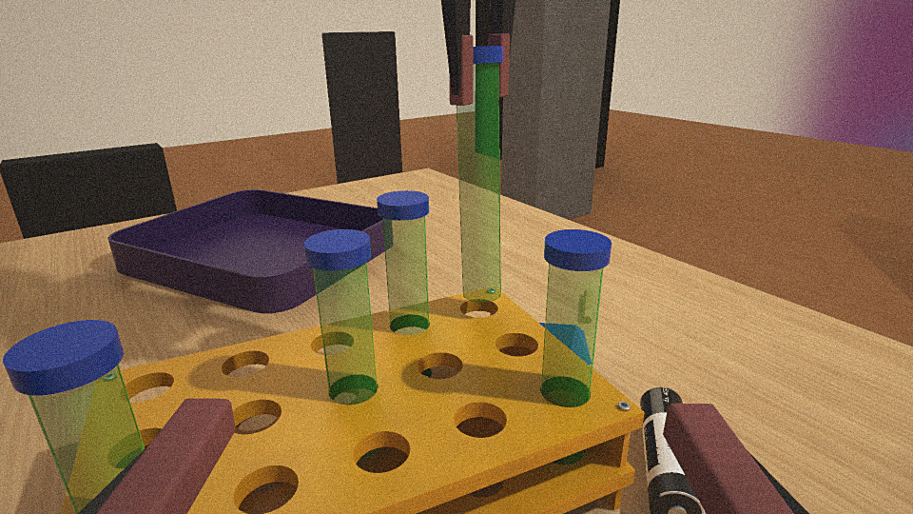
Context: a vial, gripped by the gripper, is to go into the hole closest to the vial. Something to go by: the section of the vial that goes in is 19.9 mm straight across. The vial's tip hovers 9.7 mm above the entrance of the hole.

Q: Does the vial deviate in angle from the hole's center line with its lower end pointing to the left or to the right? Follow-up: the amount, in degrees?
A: 1.6° right
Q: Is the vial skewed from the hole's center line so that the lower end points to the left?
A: No
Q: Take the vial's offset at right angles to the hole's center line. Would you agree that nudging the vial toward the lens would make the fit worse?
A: Yes
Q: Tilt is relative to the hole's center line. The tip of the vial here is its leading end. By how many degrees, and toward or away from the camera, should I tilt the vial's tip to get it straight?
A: 4.2 degrees, away from the camera.
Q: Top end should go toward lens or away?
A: toward
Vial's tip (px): (482, 295)
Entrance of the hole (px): (479, 308)
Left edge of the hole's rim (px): (460, 307)
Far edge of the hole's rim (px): (479, 299)
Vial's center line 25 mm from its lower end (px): (480, 250)
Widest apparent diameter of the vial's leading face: 34 px
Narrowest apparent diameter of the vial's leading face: 14 px
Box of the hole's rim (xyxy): [460, 299, 498, 317]
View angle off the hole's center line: 61.2°
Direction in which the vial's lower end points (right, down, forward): [0.04, 0.94, 0.33]
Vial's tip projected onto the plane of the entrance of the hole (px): (481, 312)
